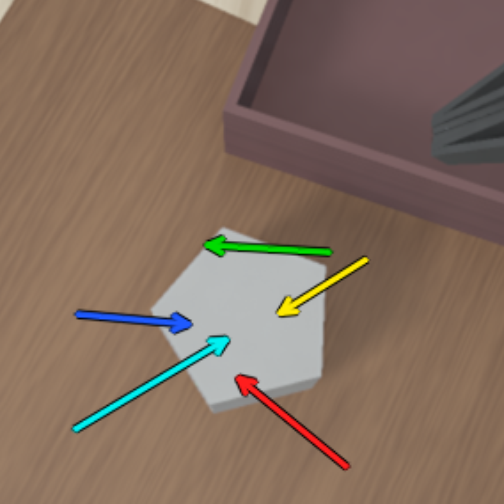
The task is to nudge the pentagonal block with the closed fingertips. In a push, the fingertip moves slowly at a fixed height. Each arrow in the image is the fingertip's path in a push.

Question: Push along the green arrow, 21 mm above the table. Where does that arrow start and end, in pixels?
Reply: From (329, 252) to (208, 245)

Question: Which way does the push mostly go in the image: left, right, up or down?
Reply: left

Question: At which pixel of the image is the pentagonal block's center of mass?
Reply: (245, 325)

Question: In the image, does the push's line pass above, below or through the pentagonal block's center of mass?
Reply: Above it

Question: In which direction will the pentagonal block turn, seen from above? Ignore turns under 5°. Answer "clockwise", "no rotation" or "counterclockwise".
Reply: counterclockwise
